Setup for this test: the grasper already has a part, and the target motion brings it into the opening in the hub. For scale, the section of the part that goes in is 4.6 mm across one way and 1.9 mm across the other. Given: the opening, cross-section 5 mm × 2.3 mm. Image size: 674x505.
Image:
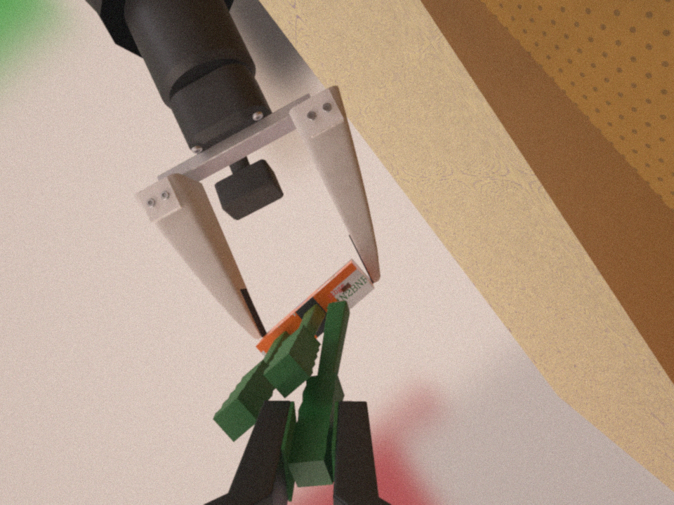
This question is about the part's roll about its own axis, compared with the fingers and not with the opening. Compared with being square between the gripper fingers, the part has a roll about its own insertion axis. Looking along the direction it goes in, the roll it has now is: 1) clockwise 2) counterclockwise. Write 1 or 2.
2
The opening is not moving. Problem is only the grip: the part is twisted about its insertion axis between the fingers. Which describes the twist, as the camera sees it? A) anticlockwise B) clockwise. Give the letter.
A
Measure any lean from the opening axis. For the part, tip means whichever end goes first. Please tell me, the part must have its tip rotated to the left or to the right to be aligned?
To the left.
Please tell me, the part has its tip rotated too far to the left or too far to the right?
Too far to the right.
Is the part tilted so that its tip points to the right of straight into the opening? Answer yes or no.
yes
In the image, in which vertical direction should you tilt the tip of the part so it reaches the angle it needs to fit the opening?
Down
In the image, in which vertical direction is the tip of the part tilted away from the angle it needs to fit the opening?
Up
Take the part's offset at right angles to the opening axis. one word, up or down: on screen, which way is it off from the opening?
down
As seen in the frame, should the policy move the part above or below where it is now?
Above
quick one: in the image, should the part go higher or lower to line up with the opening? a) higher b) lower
a
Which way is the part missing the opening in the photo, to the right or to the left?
It's missing it to the left.
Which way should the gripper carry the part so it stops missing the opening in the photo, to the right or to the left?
It should carry it to the right.
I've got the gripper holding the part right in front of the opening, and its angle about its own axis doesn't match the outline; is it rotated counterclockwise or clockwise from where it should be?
It's rotated 28° clockwise from where it should be.
